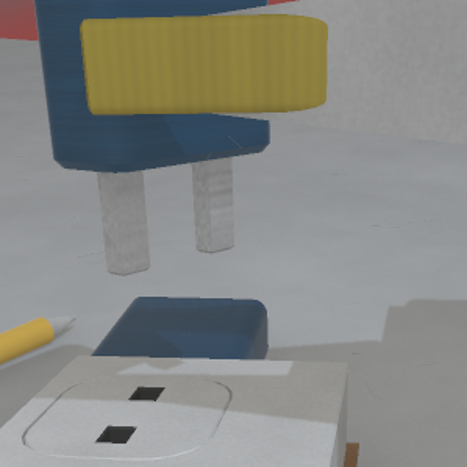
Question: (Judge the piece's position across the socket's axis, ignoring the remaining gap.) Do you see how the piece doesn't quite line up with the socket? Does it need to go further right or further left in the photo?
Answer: It needs to go further left.

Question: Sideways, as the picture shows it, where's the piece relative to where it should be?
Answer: Too far right

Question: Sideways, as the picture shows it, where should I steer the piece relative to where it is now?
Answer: Further left
